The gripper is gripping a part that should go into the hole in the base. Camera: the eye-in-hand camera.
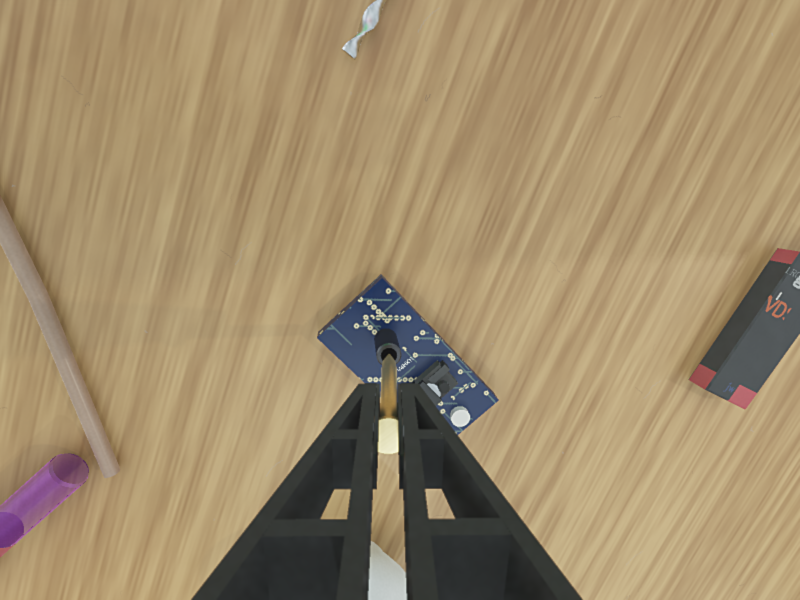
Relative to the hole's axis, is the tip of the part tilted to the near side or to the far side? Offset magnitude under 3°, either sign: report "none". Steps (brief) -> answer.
If it were straight, the part would be seen about 22° from end-on
It's seen about 26° from end-on
Its tail end leans 26 - 22 = 4° to the far side, so its tip points to the near side
=> Near side
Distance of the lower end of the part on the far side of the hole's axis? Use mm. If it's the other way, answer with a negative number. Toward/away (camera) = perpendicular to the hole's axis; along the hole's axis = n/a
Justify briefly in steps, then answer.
Tip at (389, 354), hole at (388, 355)
Gap along the axis ≈ 0.2 mm
Pushed straight in, it lands at (389, 354)
Its miss has a component of 1.0 px to the near side
Scale that way ≈ 3.11 px/mm
Offset = 1.0 / 3.11 = 0.3 mm
=> -0.3
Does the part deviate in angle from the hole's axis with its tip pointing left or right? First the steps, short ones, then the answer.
Tip at (389, 354)
30 mm back along its center line: (388, 411)
If it were straight, that would be at (398, 402)
The difference has a component of 11.9 px left
At about 4.25 px/mm, that's 11.9 / 4.25 = 2.8 mm
Its tail end leans asin(2.8 / 30) = 5° that way, so its tip points right
=> Right
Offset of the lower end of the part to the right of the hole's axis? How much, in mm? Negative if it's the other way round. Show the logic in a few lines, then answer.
Tip at (389, 354), hole at (388, 355)
Gap along the axis ≈ 0.2 mm
Pushed straight in, it lands at (389, 354)
Its miss has a component of 0.3 px right
Scale that way ≈ 3.34 px/mm
Offset = 0.3 / 3.34 = 0.1 mm
=> 0.1
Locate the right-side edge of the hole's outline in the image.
(397, 353)
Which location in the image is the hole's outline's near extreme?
(387, 347)
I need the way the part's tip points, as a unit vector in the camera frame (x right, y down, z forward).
[-0.02, -0.33, 0.94]
